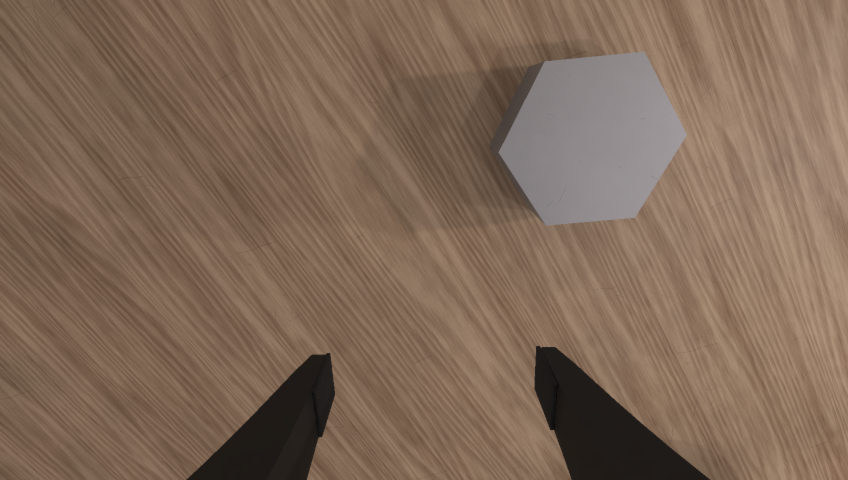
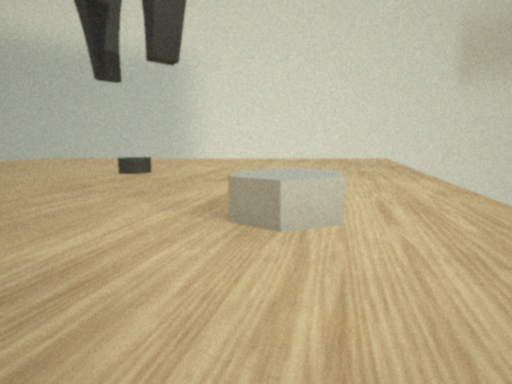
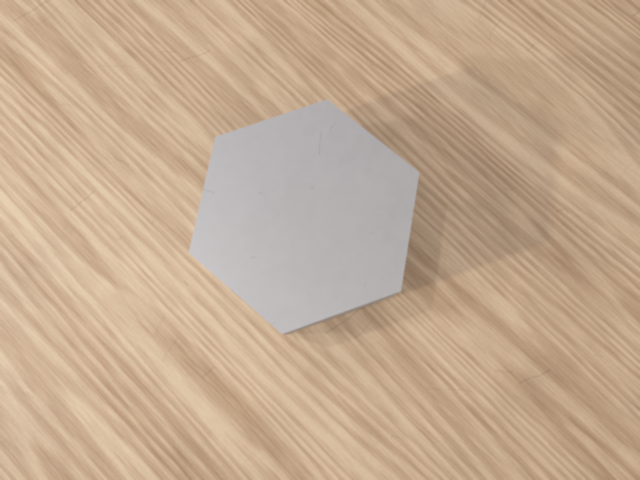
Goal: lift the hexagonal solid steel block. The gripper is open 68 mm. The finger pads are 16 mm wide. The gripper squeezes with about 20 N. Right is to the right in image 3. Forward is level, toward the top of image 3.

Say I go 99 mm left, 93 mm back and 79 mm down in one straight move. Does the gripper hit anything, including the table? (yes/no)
yes
